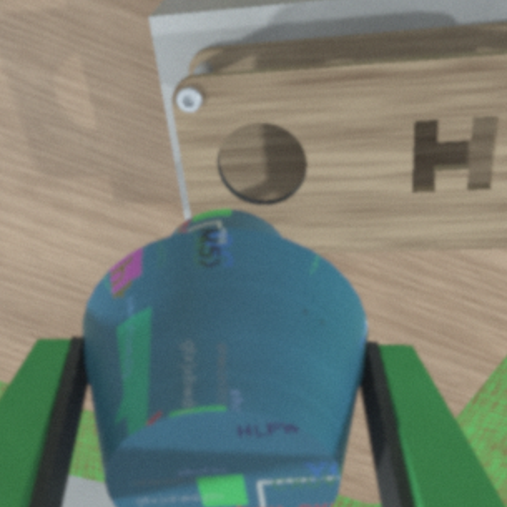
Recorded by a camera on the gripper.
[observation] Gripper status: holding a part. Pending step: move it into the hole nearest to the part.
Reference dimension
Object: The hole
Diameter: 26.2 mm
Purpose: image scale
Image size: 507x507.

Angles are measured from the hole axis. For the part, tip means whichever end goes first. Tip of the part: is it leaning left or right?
Left.
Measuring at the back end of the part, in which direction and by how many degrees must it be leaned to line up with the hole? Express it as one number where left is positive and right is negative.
+8°
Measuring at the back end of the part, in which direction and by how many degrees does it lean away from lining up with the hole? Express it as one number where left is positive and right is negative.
-8°
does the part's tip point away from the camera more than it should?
no
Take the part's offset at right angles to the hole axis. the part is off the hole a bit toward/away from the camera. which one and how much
toward, 11.9 mm
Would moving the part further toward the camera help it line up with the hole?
No
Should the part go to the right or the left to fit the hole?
It should go to the right.
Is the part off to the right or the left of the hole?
It's off to the left.
